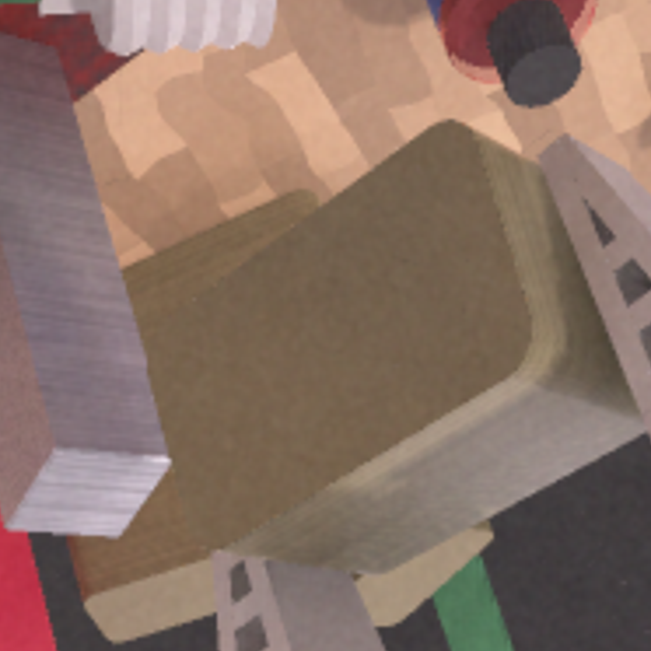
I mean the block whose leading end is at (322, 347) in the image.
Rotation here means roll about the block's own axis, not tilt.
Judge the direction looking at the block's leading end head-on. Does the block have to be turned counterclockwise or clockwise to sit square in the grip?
Counterclockwise

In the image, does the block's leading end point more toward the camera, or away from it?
Toward
